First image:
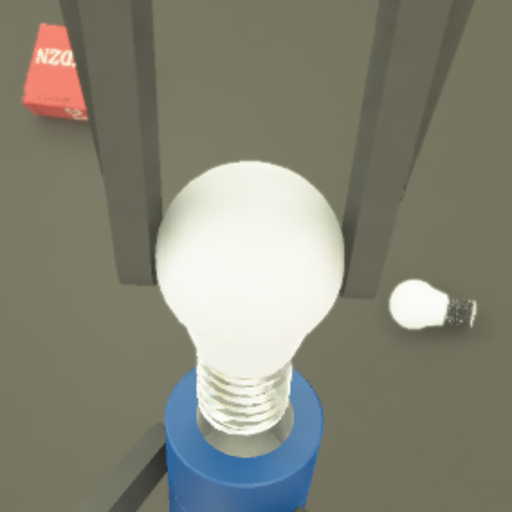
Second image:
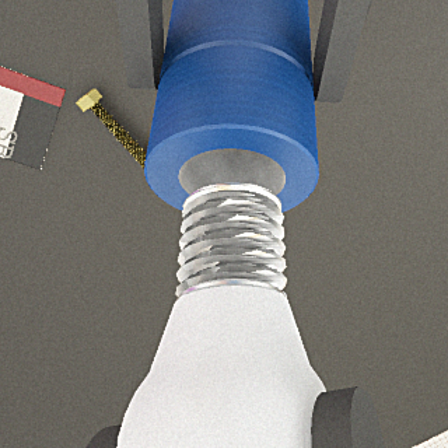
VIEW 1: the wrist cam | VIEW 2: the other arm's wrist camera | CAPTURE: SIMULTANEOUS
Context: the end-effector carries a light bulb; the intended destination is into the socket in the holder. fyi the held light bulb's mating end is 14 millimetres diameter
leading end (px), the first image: (242, 400)
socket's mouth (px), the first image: (245, 414)
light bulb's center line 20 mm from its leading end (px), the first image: (248, 308)
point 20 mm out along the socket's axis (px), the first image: (253, 333)
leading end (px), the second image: (232, 205)
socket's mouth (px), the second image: (232, 179)
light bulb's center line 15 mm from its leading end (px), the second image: (231, 315)
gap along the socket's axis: 4.7 mm
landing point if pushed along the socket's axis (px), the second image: (234, 176)
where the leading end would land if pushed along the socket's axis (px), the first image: (241, 417)
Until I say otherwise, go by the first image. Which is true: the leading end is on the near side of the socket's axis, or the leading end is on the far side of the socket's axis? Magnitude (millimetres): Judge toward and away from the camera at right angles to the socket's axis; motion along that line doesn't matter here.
0.7 mm to the near side
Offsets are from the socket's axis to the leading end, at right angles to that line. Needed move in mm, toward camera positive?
-0.7 mm
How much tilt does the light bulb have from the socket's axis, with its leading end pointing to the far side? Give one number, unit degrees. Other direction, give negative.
-2.5
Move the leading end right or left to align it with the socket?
right
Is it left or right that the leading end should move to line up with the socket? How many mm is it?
0.6 mm right
